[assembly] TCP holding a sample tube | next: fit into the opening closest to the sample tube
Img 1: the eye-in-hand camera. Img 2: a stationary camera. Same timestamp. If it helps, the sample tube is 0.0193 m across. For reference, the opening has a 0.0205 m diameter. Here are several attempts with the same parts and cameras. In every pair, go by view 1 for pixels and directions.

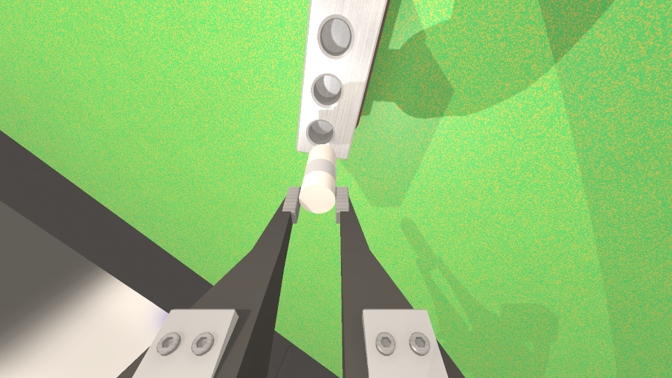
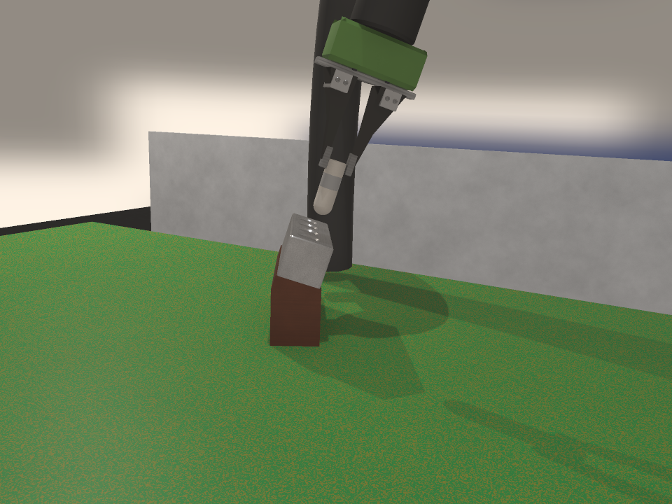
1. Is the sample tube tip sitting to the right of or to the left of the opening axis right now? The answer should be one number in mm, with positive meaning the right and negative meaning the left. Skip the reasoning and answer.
3.9
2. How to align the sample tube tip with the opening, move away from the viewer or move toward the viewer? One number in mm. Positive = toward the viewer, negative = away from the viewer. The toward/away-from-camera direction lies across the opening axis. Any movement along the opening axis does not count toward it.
2.3
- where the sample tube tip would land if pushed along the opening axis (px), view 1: [325, 137]
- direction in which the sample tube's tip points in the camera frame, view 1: [0.02, -0.59, 0.81]

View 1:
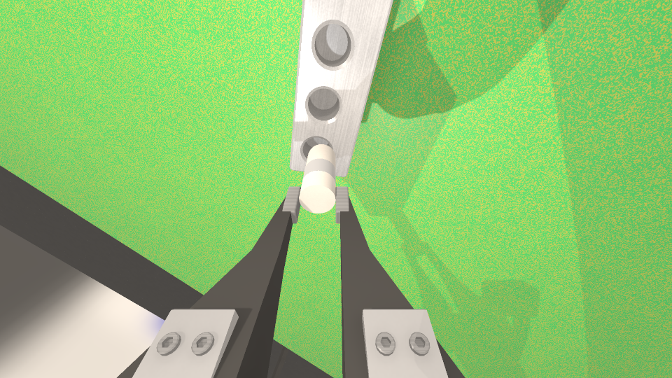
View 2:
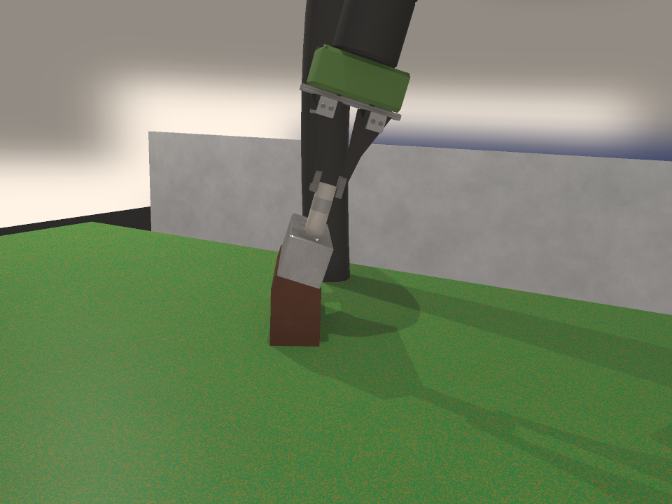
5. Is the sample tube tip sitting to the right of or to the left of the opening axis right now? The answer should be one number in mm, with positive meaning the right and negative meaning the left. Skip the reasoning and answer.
4.1
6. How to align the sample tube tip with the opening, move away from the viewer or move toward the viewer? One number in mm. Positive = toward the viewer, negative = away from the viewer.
-0.4
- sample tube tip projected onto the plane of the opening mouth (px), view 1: [322, 151]
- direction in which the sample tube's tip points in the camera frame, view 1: [0.00, -0.59, 0.81]
